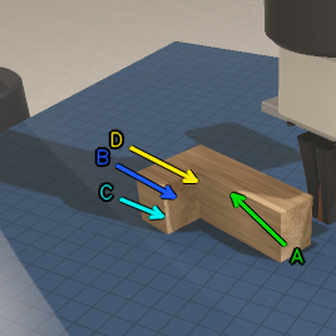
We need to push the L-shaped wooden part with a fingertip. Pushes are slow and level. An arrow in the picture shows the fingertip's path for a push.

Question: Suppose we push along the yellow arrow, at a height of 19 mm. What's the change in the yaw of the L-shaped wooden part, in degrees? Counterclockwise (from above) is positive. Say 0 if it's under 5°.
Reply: 0
